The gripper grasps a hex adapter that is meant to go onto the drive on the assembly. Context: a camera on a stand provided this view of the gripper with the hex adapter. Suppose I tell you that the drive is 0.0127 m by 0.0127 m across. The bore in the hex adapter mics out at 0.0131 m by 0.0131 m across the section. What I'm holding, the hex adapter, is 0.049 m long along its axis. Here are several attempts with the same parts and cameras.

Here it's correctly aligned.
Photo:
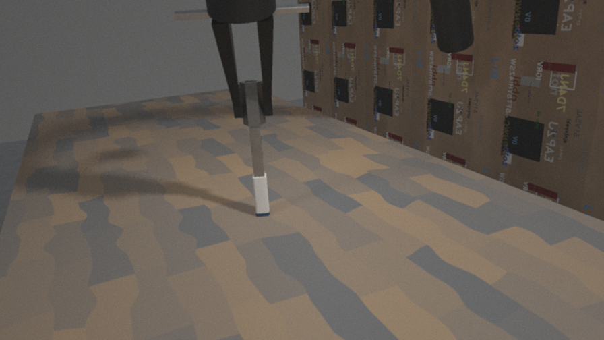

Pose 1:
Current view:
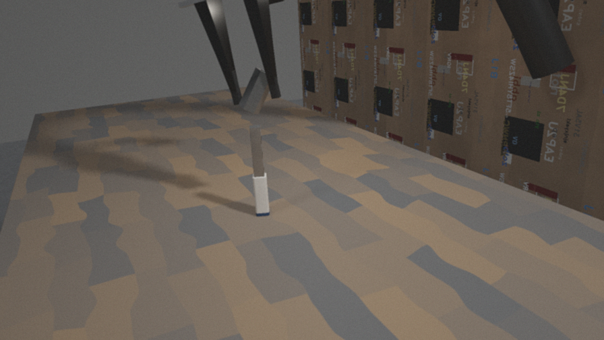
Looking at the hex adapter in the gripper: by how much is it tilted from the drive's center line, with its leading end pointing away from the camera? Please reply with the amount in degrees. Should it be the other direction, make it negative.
0
